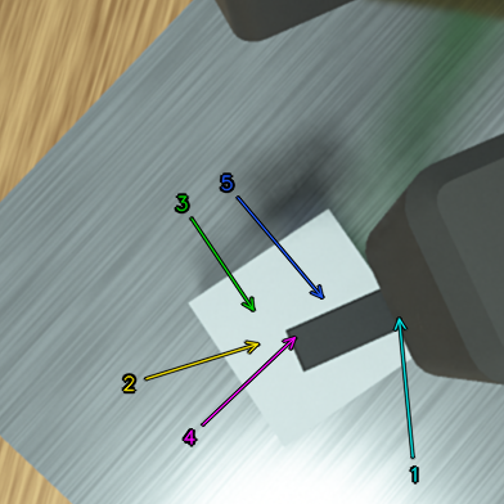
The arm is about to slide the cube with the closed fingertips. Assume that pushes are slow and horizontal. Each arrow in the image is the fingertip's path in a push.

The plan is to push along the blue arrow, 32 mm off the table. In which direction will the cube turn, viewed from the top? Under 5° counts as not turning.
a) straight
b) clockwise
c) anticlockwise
b
